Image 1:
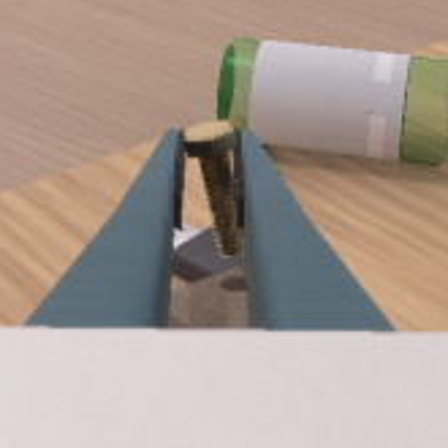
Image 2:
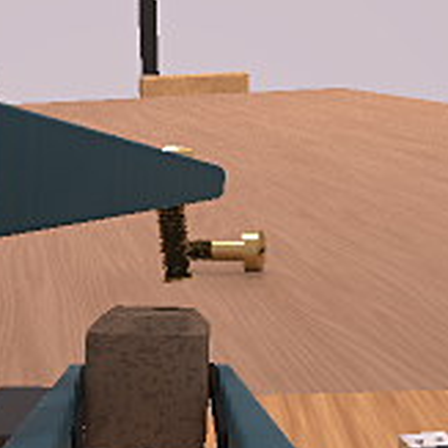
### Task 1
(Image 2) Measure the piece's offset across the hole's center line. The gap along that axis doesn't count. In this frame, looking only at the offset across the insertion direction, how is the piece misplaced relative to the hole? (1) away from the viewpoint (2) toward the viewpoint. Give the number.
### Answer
1

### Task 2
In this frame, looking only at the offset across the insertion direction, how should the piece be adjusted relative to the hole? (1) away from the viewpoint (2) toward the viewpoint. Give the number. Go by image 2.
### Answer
2

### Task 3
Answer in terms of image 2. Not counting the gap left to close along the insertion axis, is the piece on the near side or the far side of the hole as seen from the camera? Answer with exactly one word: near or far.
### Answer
far

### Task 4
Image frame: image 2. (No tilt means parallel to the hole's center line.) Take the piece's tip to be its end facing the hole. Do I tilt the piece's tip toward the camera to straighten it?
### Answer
No.

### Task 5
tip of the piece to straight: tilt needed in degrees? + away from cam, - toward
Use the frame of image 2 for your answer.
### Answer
+6°

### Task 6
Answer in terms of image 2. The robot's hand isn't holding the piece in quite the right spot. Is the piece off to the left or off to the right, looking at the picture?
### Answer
It's off to the right.

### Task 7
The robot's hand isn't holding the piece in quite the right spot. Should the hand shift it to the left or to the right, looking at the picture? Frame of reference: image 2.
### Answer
It should shift it to the left.

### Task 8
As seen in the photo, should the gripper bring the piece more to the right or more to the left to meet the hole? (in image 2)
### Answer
It should bring it more to the left.

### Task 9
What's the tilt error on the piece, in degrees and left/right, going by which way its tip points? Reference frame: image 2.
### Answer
7° right

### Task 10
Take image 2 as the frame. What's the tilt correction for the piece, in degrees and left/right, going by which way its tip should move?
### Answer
7° left

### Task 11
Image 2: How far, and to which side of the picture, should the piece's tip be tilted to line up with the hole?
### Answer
7° to the left
